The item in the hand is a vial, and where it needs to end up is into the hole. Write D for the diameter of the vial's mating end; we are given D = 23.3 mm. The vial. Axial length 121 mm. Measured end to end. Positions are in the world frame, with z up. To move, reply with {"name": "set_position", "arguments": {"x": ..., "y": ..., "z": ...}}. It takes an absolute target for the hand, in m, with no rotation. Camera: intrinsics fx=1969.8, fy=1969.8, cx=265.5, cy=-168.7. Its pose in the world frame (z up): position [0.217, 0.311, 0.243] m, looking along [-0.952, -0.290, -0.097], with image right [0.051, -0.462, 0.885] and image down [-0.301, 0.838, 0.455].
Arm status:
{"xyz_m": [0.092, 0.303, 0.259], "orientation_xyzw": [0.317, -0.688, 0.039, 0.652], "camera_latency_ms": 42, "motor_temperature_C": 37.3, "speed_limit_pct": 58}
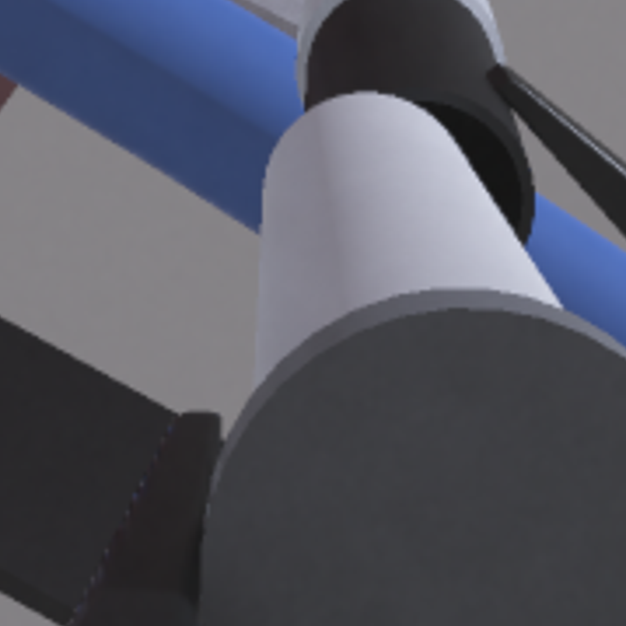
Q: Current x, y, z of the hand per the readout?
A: [0.092, 0.303, 0.259]

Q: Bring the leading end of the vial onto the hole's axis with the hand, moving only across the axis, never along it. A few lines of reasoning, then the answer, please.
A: Now at [0.092, 0.303, 0.259]
Move by [0.000, -0.001, 0.006]
x: 0.092 + 0.000 = 0.092
y: 0.303 - 0.001 = 0.302
z: 0.259 + 0.006 = 0.265
Answer: {"name": "set_position", "arguments": {"x": 0.092, "y": 0.302, "z": 0.265}}
